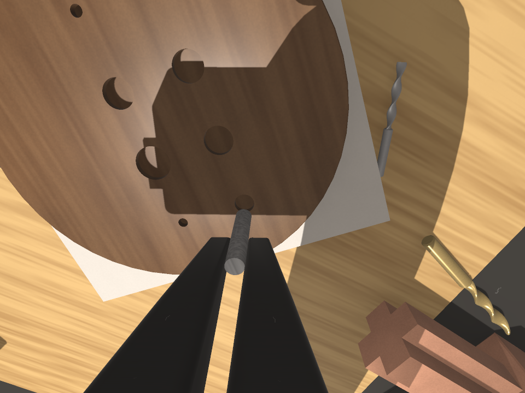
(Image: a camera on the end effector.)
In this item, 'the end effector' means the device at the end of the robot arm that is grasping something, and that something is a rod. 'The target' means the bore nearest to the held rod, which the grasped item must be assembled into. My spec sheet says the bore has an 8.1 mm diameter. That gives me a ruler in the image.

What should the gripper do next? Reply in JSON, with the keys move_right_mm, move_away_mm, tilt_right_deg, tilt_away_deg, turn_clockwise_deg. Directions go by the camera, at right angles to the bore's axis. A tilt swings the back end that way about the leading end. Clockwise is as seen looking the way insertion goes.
{"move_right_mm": -0.6, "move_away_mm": 0.0, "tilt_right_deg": 0, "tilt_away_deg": 0, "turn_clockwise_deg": 0}

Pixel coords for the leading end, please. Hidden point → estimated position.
(243, 216)

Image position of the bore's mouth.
(244, 203)

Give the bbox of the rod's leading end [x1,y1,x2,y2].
[235, 209, 251, 223]

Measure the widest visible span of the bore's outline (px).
20 px

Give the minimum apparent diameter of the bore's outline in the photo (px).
18 px

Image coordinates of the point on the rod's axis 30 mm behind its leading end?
(235, 262)

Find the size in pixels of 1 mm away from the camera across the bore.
2.2

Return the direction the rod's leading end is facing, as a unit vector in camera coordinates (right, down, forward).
[0.02, -0.39, 0.92]

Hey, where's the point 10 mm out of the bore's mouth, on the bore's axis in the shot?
(242, 214)

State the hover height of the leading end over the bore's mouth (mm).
11 mm

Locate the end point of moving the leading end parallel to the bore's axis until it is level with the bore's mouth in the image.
(245, 203)

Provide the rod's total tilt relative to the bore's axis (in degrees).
0°
